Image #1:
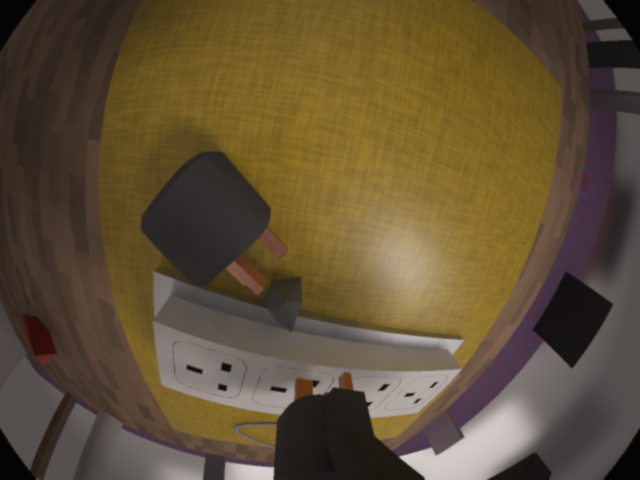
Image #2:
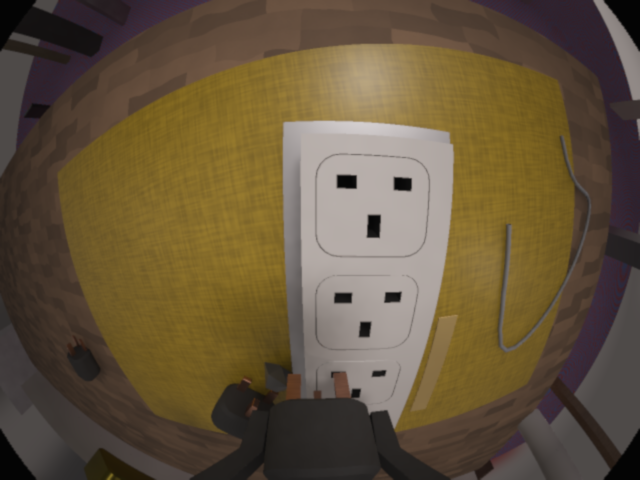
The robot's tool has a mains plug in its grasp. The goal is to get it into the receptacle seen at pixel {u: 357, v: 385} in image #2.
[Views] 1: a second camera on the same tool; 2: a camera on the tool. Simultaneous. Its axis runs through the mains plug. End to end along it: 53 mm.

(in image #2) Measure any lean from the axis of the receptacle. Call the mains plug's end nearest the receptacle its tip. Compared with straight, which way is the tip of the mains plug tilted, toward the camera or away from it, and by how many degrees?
Toward the camera, 4°
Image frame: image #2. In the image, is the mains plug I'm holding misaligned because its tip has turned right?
No
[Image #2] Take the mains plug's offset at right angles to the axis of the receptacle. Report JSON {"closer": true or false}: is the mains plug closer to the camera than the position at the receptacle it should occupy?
{"closer": true}
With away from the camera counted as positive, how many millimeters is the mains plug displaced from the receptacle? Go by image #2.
-8.6 mm
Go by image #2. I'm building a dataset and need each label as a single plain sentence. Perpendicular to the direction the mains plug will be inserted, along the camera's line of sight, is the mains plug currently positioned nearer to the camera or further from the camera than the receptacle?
It is positioned nearer to the camera.
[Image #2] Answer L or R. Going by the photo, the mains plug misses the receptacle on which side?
L
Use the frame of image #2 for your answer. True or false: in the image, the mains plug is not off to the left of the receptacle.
False
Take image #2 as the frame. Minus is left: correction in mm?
21.3 mm
